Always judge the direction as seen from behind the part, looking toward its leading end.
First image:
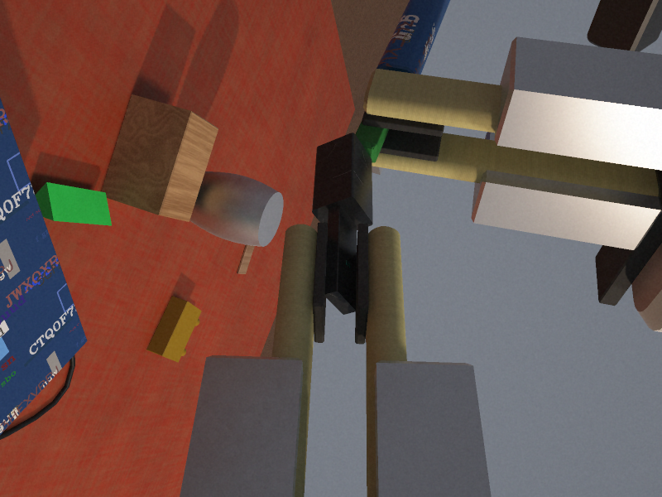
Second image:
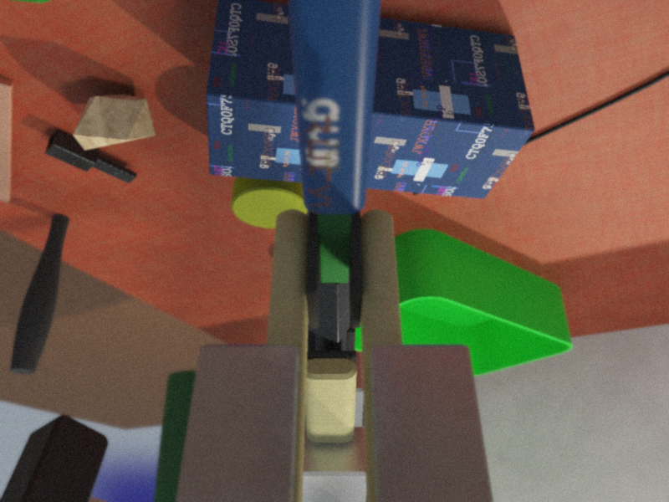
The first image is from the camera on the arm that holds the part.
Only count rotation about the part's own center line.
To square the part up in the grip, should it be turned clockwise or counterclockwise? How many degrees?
29 deg clockwise
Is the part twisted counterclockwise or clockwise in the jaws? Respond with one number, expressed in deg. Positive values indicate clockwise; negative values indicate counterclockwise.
-29
